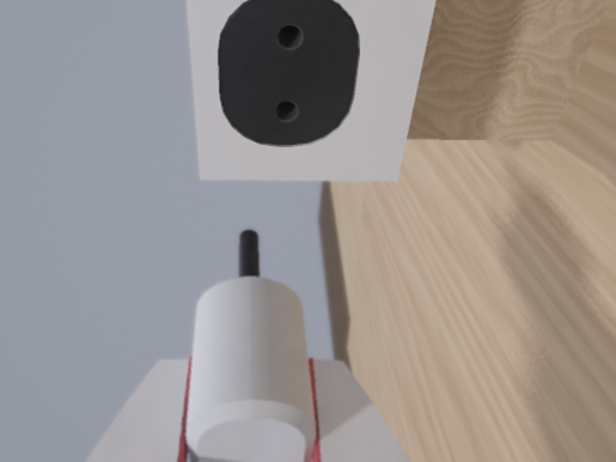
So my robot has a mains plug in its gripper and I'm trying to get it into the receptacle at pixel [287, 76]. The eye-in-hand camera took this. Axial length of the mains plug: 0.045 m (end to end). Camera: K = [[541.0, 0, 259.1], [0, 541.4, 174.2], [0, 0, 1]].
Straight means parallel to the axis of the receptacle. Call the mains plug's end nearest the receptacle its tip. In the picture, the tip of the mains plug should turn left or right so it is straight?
right
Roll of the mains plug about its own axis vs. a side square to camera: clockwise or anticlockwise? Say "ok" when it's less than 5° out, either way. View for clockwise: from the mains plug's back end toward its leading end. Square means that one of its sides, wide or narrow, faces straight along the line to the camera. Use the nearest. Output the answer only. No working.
ok
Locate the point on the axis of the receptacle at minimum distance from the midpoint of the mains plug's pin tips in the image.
x=292, y=138
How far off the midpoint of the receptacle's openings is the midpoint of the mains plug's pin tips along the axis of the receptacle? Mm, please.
25 mm
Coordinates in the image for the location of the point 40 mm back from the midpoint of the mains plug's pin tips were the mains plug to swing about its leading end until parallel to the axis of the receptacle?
x=244, y=433
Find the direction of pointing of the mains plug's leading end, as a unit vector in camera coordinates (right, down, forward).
[-0.03, -0.62, 0.79]
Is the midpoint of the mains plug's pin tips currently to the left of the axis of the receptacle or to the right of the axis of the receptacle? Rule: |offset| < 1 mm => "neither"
left
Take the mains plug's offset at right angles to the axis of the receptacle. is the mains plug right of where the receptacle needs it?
no
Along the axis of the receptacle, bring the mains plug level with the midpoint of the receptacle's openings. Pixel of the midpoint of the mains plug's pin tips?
x=250, y=193
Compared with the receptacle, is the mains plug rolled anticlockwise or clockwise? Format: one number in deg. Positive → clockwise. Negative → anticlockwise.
0
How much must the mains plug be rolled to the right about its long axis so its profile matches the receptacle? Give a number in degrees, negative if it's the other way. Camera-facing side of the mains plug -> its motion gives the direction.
0
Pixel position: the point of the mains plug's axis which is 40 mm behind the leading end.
x=250, y=433
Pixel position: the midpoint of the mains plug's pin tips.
x=248, y=263
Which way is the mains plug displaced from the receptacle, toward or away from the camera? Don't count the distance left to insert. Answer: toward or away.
away
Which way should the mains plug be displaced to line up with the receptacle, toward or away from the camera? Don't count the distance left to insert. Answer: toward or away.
toward
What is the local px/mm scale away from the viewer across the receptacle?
3.9
